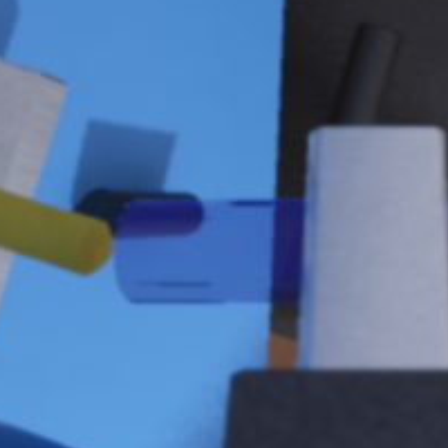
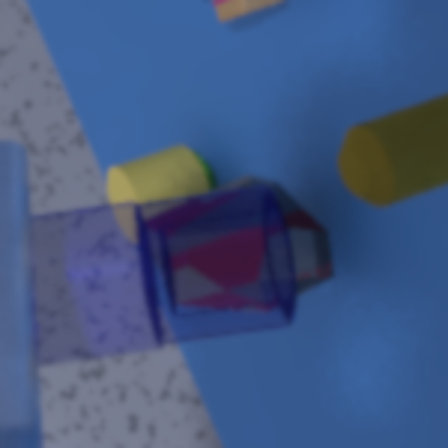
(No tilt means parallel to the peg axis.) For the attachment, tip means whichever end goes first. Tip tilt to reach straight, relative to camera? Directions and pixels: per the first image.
3° away from the camera.
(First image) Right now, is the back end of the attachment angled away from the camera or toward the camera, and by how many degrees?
Away from the camera, 3 degrees
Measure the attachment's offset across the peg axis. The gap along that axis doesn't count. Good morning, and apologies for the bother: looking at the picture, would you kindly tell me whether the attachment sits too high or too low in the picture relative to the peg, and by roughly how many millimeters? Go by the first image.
Too high, by 1 mm
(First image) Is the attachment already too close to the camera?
Yes
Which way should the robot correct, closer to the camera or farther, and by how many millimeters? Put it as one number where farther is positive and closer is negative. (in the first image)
+6 mm
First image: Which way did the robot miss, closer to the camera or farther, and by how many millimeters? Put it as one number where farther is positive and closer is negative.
-6 mm
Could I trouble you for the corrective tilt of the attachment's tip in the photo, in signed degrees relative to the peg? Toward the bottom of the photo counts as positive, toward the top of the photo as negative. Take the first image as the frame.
-17°
